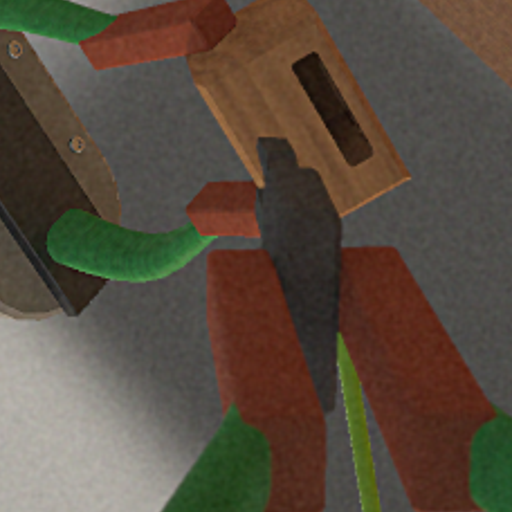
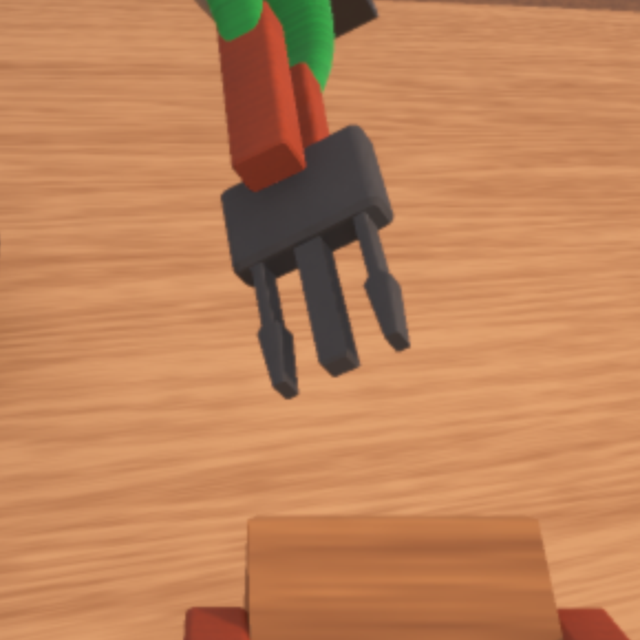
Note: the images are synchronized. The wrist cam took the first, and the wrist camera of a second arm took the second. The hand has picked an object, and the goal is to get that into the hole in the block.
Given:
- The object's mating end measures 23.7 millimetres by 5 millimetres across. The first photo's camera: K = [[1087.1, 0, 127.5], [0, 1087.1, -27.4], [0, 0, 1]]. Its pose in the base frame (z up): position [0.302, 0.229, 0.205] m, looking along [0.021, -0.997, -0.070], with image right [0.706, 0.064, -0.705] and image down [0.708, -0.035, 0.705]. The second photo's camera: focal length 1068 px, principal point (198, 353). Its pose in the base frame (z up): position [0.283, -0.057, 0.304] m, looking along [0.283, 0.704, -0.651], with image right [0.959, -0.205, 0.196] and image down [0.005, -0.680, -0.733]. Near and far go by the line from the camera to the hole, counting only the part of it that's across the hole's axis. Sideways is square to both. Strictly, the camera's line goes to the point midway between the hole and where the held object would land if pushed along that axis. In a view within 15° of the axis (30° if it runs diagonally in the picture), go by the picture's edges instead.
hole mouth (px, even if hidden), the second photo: (365, 574)
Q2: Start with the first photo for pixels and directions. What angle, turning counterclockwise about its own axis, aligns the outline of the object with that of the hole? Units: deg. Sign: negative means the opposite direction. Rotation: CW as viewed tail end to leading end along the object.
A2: 31
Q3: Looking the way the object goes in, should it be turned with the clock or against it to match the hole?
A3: Against it
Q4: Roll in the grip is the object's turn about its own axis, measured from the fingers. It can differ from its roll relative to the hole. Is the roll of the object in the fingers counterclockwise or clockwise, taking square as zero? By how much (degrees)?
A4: clockwise, 1°
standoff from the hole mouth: 25.8 mm
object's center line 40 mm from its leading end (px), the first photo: (304, 307)
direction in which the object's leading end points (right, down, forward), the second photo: [0.11, 0.80, -0.59]
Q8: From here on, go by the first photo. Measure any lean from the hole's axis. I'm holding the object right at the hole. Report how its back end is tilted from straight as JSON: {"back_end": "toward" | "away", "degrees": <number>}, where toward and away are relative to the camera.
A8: {"back_end": "toward", "degrees": 7}
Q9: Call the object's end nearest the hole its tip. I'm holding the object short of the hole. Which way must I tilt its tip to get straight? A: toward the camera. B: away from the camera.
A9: A
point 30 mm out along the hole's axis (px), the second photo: (349, 407)
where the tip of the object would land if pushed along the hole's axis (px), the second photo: (354, 519)
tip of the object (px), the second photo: (340, 367)
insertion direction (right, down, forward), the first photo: [-0.05, -0.22, 0.97]
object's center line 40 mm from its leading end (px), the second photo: (297, 180)
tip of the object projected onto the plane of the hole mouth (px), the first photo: (245, 141)
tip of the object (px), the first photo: (270, 200)
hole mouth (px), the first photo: (333, 110)
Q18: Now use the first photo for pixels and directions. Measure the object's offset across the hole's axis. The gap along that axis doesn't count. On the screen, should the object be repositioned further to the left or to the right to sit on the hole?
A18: It should be repositioned further to the right.
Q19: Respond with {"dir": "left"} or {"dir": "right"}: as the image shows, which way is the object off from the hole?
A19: {"dir": "left"}
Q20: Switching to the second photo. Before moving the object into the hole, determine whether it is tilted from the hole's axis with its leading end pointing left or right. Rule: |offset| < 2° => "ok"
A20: right
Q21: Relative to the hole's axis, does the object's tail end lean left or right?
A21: left
